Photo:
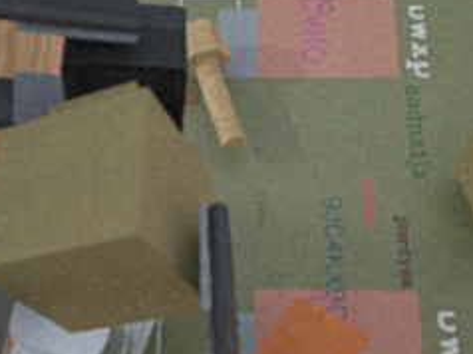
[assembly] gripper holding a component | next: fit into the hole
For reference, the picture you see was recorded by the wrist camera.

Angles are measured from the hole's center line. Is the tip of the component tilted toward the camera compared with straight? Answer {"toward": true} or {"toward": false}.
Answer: {"toward": false}
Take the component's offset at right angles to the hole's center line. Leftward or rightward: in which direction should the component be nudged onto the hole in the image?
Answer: Rightward
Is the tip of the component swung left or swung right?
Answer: It's swung right.
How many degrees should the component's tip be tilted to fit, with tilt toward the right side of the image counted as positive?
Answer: -2°
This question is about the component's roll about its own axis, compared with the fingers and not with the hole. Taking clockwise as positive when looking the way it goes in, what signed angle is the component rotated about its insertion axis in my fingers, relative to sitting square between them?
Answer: -17°
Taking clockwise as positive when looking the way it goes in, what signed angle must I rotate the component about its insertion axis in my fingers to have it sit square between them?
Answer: 17°
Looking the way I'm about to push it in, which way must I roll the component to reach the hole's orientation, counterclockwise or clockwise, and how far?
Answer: Clockwise, 28°.
